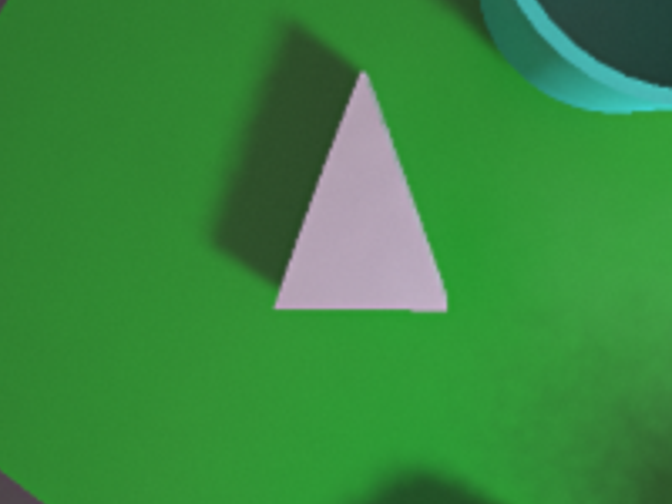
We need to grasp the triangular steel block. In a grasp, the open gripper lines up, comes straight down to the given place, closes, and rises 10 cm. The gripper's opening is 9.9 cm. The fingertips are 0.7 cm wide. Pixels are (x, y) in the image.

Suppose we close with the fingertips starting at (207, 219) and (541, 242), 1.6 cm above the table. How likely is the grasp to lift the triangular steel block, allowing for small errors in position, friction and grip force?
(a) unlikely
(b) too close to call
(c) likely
c
